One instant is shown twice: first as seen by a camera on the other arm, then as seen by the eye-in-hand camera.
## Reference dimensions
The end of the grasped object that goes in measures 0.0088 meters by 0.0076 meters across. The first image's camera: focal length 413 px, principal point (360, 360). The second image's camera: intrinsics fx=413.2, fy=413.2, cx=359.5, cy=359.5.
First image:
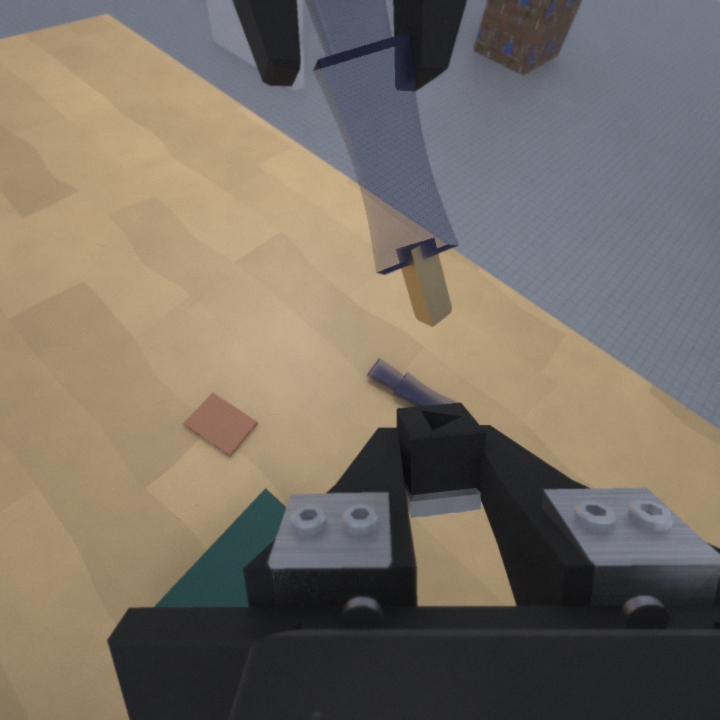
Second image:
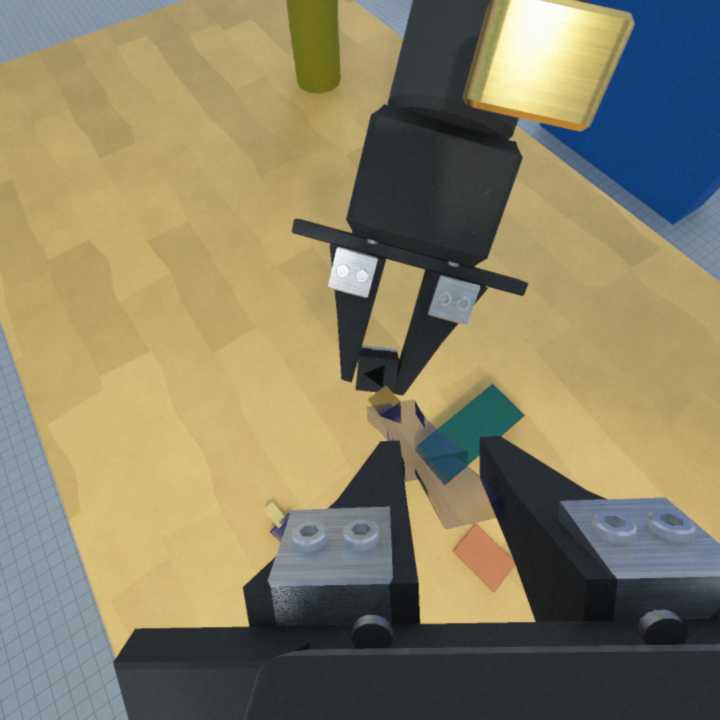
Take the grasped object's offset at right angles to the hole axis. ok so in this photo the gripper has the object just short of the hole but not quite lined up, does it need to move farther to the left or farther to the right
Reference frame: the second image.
farther to the left

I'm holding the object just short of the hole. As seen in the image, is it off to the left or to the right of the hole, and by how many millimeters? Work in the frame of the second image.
To the right, 1.3 mm

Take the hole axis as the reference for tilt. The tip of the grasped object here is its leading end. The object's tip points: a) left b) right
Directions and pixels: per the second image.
a

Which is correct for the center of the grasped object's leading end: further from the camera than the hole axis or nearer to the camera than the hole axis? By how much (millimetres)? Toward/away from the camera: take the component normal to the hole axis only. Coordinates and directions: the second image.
1.0 mm further

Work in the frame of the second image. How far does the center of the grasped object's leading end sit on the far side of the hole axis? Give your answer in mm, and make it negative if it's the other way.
+1.0

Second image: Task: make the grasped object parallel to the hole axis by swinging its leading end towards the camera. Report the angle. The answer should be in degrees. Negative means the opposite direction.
-1

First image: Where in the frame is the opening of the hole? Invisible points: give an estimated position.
(438, 418)

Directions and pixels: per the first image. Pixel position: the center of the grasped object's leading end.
(433, 320)

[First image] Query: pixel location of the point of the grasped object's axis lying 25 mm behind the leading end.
(403, 210)

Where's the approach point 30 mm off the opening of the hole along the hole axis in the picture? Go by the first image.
(441, 298)

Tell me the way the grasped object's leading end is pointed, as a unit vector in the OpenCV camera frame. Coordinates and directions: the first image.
[0.31, 0.88, 0.36]

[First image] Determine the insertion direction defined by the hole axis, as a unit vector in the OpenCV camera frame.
[0.04, 0.94, 0.34]

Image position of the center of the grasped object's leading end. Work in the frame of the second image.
(379, 396)

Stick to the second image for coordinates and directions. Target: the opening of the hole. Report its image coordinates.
(376, 375)

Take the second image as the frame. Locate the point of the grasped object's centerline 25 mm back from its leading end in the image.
(401, 422)

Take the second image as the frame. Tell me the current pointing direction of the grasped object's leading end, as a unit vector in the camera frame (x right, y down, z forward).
[-0.24, -0.26, 0.94]

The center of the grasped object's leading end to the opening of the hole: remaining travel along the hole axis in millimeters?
25.0 mm

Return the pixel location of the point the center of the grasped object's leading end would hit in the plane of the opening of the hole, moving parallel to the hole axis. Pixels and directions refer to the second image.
(379, 377)

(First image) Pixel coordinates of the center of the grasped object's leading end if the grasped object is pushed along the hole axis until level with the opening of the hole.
(431, 417)
